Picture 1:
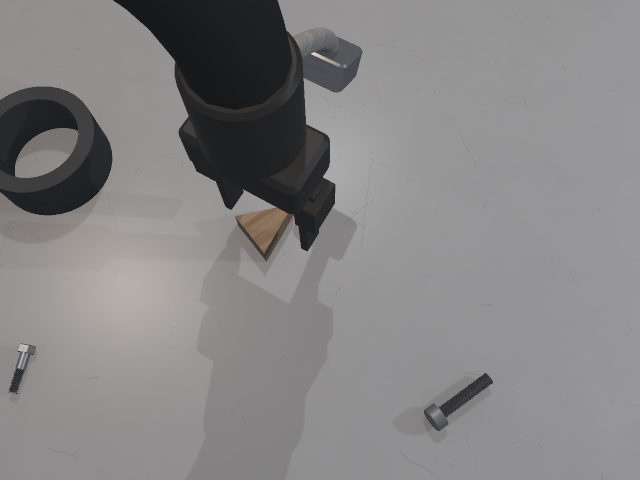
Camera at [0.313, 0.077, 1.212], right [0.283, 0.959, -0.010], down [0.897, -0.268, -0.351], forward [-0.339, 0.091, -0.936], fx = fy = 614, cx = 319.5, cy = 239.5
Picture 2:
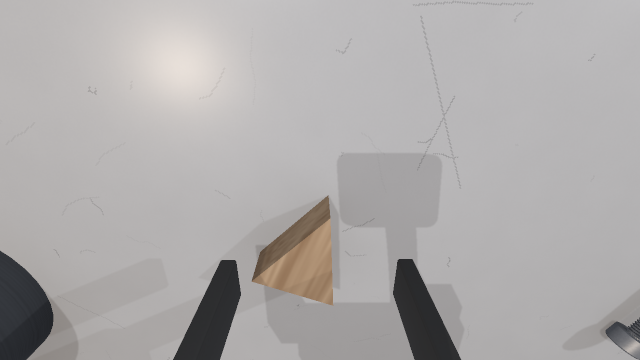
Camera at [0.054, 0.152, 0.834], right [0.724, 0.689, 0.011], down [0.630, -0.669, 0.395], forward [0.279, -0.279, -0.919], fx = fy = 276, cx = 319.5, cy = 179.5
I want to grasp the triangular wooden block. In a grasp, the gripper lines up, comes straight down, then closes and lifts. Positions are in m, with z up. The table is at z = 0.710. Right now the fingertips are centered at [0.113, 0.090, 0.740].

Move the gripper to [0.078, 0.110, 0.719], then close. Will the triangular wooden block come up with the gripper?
No

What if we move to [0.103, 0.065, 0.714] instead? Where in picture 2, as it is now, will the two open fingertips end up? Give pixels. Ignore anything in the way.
[208, 257] and [333, 256]

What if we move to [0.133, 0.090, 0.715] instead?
[281, 263] and [406, 262]

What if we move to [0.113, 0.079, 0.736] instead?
[226, 284] and [373, 283]

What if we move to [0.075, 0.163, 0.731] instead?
[284, 79] and [476, 80]
